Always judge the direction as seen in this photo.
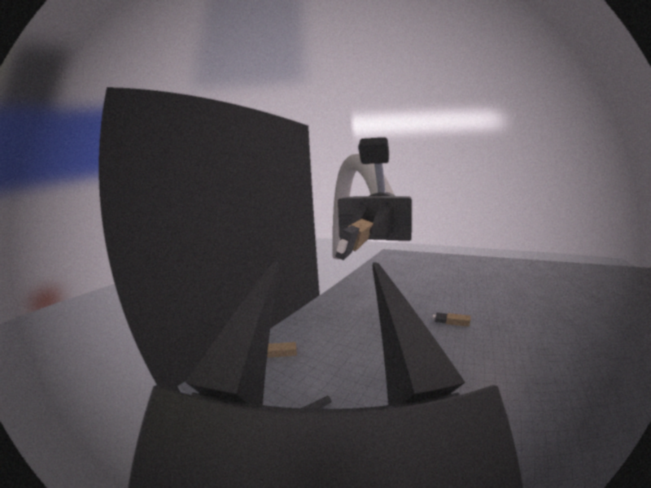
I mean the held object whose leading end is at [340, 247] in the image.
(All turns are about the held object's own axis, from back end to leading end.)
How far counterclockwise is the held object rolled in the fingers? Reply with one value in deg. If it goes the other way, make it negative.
-18.9
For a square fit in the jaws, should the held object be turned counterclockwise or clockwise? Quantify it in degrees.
counterclockwise, 18.9°
